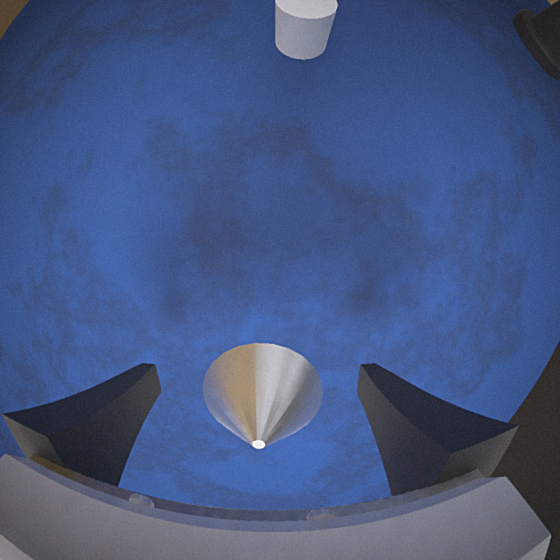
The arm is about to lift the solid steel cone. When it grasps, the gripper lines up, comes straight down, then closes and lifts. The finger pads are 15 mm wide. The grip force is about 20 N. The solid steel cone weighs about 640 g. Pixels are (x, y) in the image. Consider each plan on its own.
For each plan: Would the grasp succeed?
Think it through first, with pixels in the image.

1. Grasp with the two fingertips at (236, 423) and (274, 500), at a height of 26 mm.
Way in: a finger hits the solid steel cone at (246, 438).
Answer: No.

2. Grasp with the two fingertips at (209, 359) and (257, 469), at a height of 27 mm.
Way in: clear.
The fingers overlap it by 14 mm from their tips.
They meet a corner or a slope.
That's too steep for friction to hold.
Answer: No.
